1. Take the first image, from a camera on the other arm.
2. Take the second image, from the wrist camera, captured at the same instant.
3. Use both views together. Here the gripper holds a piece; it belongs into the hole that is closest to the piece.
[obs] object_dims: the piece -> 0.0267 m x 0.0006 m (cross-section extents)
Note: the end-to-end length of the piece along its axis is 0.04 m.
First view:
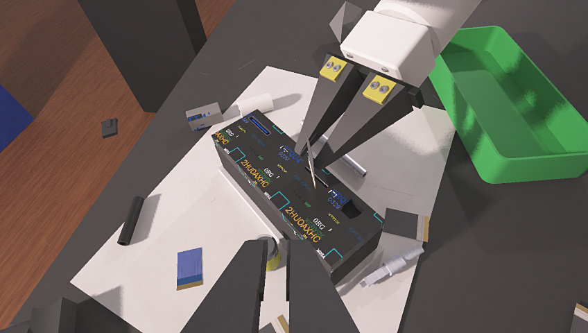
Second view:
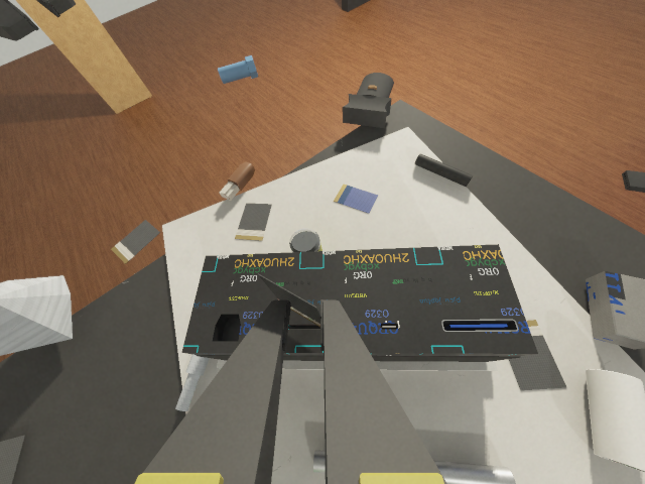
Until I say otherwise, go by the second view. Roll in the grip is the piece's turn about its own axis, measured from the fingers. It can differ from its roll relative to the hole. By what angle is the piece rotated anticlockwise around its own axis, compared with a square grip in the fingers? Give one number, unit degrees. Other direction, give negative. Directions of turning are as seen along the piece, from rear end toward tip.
-30.8
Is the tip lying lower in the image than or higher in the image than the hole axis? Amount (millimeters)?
4.1 mm higher
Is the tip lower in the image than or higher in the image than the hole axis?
Higher
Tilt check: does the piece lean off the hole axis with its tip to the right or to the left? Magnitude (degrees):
0.4 degrees left
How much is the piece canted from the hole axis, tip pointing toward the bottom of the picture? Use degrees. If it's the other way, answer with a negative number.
+1.5
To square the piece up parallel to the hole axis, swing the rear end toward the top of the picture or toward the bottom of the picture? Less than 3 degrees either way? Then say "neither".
neither
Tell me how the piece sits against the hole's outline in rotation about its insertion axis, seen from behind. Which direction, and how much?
Clockwise, 29.9 degrees
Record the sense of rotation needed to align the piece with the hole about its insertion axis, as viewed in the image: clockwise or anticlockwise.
anticlockwise
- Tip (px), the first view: (312, 175)
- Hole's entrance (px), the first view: (315, 176)
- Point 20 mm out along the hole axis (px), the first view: (315, 162)
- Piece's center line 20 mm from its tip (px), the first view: (311, 160)
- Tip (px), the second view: (303, 316)
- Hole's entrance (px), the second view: (305, 326)
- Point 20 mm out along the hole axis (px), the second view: (298, 318)
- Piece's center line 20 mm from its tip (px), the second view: (296, 305)
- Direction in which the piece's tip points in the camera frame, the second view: [0.11, 0.50, 0.86]
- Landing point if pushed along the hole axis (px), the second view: (305, 318)
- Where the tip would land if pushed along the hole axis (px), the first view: (312, 179)
